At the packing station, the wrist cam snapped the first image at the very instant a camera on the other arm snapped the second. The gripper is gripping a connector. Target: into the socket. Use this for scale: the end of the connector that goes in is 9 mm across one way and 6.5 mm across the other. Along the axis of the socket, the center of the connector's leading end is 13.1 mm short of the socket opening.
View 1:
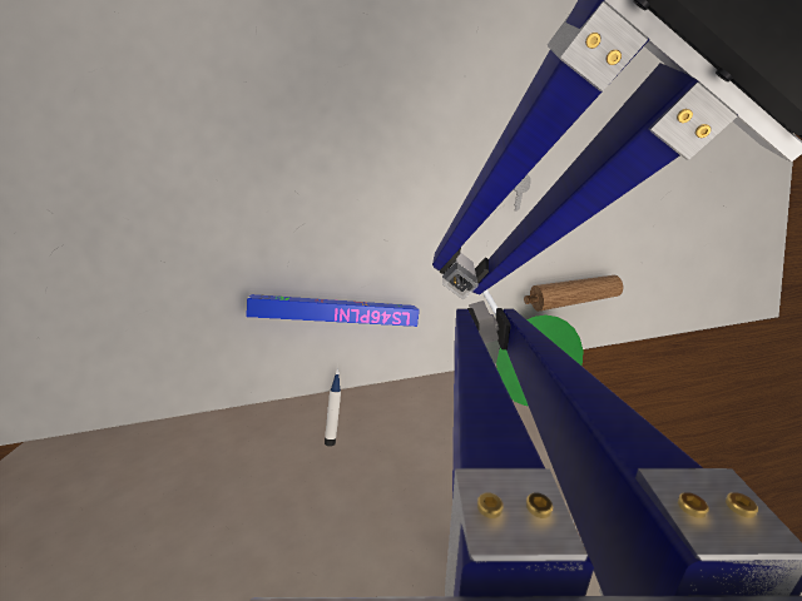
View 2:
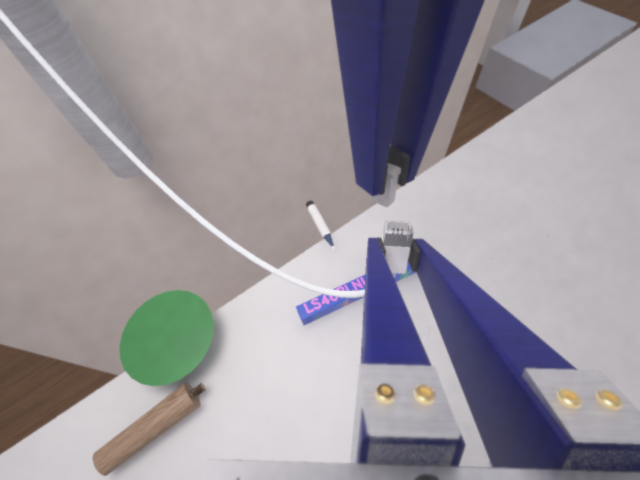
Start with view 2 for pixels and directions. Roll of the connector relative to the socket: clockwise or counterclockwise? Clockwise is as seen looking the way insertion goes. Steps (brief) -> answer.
Across its leading end, its midline runs from [373, 197] to [391, 204]
Matched to the socket, that would run from [372, 200] to [392, 201]
So it's rolled about 33° clockwise
Final answer: Clockwise

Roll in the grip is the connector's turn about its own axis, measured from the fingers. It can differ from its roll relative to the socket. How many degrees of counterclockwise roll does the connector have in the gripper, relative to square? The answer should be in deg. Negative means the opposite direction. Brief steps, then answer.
Across its leading end, its midline runs from [373, 197] to [391, 204]
Square in the fingers, that would run from [376, 196] to [389, 206]
So it's rolled about 19° counterclockwise
Final answer: 19

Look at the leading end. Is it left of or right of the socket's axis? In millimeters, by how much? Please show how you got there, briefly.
Leading end at [382, 201], socket at [398, 226]
Gap along the axis ≈ 13.1 mm
Pushed straight in, it lands at [379, 225]
Its miss has a component of 19.2 px left
Scale that way ≈ 2.19 px/mm
Offset = 19.2 / 2.19 = 8.8 mm
Final answer: 8.8 mm left

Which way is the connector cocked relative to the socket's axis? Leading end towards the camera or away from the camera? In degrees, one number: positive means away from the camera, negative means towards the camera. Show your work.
Leading end at [382, 201]
10 mm back along its center line: [384, 181]
If it were straight, that would be at [384, 180]
The difference has a component of 1.2 px towards the camera
At about 1.01 px/mm, that's 1.2 / 1.01 = 1.2 mm
Its back end leans asin(1.2 / 10) = 7° that way, so its leading end points away from the camera
Final answer: 7
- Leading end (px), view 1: [478, 311]
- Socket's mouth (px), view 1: [460, 285]
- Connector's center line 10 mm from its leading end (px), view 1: [483, 322]
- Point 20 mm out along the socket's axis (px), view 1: [463, 308]
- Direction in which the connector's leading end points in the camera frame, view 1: [-0.01, -0.40, 0.92]
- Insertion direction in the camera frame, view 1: [0.07, -0.48, 0.87]
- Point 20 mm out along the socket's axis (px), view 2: [404, 187]
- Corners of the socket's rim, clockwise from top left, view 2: [387, 222], [408, 223], [410, 231], [388, 230]
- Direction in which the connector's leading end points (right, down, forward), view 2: [0.03, 0.75, 0.66]
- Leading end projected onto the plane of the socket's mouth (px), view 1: [475, 296]
